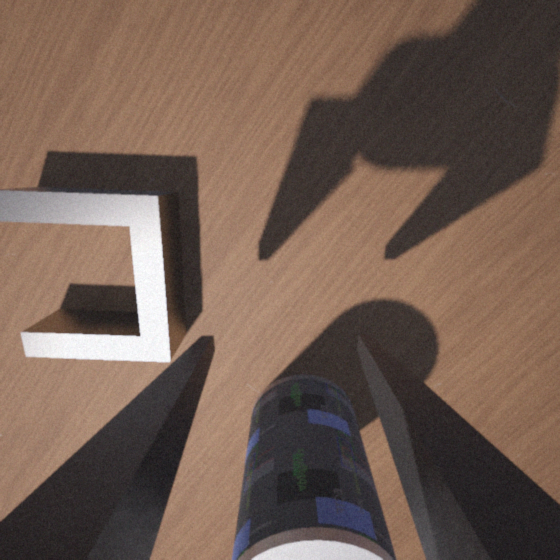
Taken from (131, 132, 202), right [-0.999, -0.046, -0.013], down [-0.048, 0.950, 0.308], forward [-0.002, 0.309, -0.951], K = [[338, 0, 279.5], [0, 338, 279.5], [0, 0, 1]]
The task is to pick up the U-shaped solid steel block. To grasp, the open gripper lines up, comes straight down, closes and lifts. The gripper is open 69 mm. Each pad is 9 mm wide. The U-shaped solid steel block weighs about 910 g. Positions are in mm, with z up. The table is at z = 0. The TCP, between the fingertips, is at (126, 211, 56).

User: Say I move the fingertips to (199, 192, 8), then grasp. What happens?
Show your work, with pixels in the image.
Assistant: Open fingertips: (109, 270) and (223, 269)
Their height above the table: 8 mm
Way in: clear.
The fingers overlap it by 26 mm from their tips.
Width at the pads: 15 mm
Once gripped, the pads press on it head-on.
Weight: about 910 g
Center of mass: (118, 273), 25 mm horizontally from the middle of where it's gripped
The pads can hold that.
Answer: It's held firmly, and lifts cleanly.

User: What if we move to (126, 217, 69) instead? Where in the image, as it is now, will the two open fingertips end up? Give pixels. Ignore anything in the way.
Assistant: (209, 366) and (361, 366)

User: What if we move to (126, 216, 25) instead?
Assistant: (225, 323) and (345, 322)

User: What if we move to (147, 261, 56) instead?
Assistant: (176, 425) and (307, 425)

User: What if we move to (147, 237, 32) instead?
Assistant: (187, 360) and (307, 360)

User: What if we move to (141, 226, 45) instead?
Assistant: (191, 356) and (322, 356)

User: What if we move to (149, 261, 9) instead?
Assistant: (194, 374) and (298, 373)
